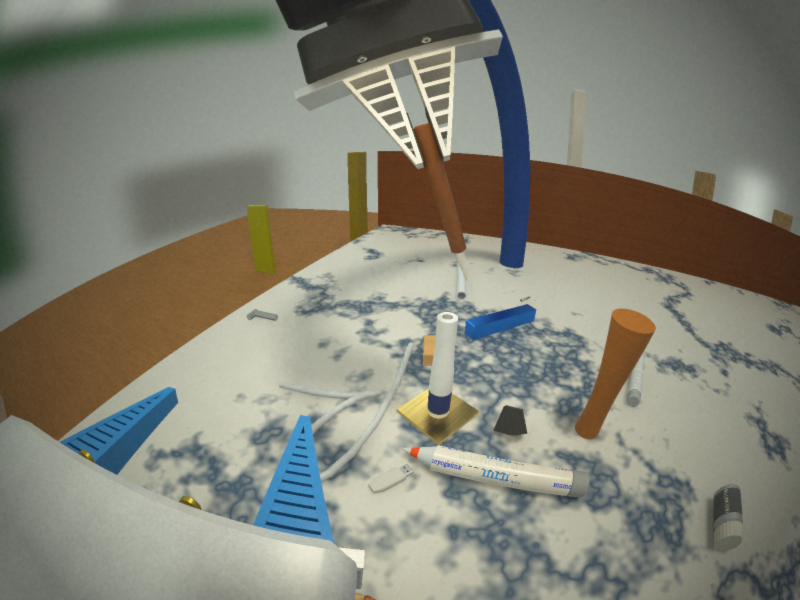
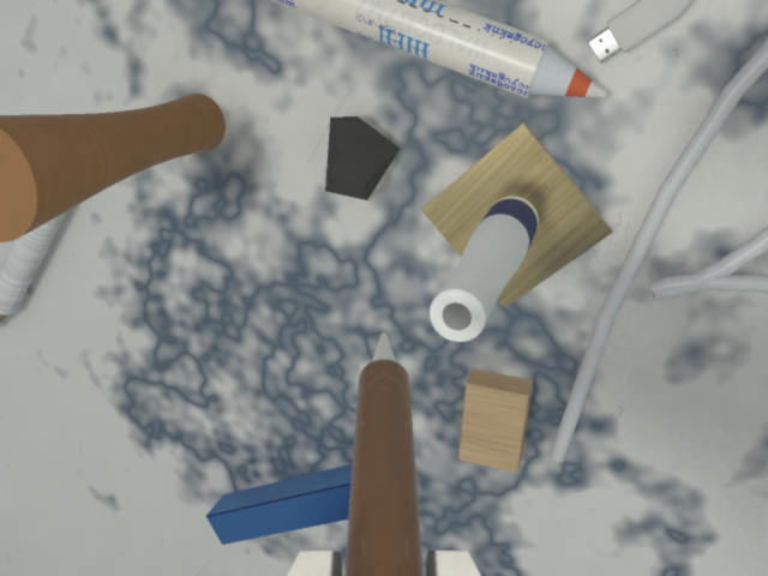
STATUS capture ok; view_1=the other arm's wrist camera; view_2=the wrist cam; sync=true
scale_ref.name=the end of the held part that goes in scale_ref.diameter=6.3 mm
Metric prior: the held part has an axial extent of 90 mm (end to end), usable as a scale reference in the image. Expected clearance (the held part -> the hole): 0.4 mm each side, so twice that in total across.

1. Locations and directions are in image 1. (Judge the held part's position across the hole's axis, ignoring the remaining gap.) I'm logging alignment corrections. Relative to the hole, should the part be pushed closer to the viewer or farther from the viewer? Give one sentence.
It should be pushed farther from the viewer.

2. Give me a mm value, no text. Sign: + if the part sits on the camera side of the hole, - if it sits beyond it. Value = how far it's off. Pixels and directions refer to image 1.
5

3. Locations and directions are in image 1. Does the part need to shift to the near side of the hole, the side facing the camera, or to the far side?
far

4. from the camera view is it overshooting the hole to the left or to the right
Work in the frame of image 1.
to the right

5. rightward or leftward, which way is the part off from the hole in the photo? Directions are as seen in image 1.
rightward

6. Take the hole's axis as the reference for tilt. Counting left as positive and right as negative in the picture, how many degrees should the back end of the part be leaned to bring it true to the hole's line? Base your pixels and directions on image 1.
-18°

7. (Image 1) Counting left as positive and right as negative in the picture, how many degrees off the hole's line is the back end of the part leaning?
18°

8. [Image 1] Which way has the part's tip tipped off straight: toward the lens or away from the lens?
Away from the lens, by 5°.

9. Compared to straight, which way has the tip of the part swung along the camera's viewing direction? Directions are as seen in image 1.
Away from the camera
